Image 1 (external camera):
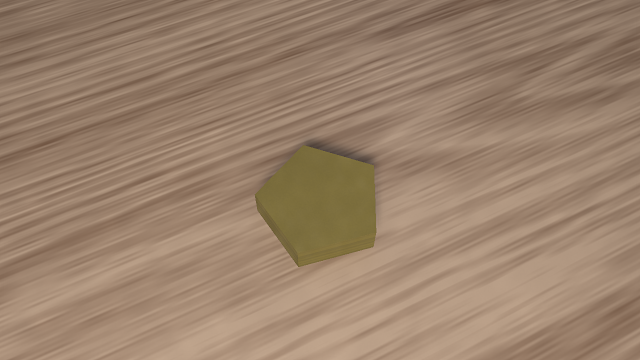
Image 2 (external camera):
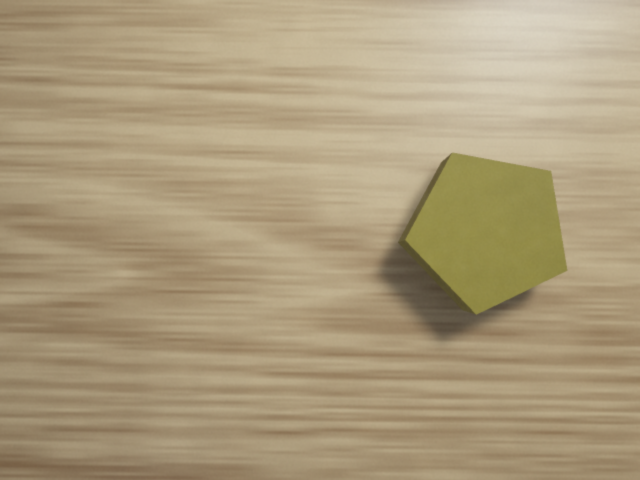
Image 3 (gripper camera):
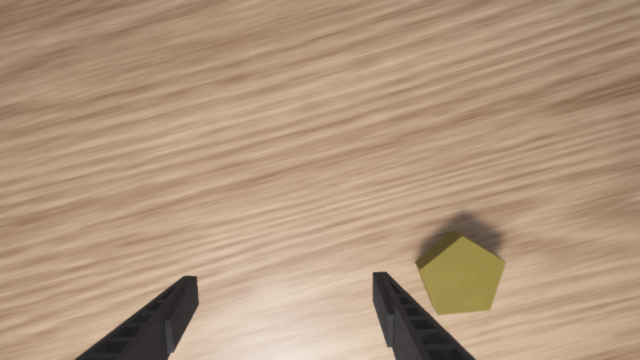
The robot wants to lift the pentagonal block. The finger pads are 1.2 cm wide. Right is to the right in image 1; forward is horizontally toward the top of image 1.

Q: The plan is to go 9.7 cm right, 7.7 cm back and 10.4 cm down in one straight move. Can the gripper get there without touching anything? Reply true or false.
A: true
